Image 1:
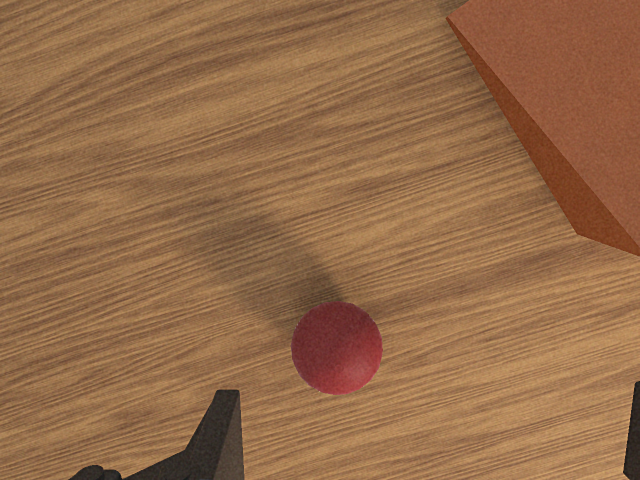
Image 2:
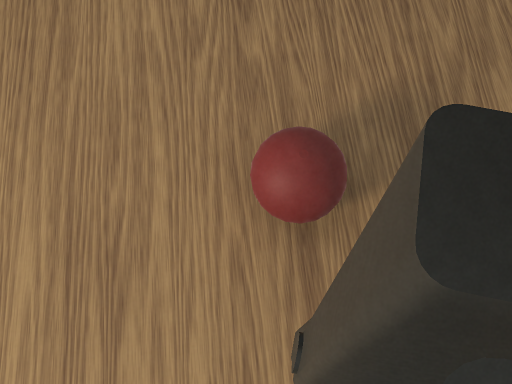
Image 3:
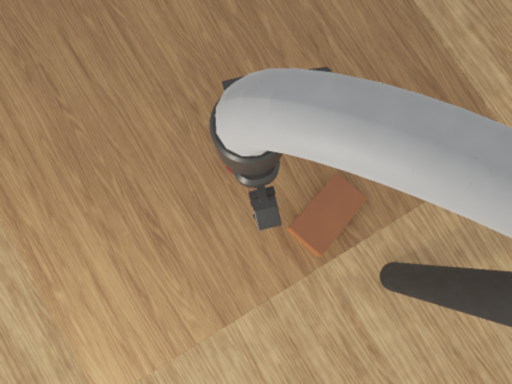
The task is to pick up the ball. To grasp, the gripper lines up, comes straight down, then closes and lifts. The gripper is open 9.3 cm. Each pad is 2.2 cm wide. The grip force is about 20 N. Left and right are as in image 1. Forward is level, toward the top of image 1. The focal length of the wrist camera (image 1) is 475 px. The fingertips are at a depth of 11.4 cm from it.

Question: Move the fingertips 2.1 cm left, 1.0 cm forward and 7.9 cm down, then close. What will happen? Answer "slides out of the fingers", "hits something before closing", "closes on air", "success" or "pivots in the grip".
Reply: slides out of the fingers

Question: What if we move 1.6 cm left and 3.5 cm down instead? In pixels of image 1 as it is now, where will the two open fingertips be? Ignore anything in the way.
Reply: (206, 368) and (504, 362)

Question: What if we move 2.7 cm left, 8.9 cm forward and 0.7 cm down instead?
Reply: (106, 45) and (538, 40)

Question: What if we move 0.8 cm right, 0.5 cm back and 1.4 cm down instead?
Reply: (280, 421) and (620, 413)
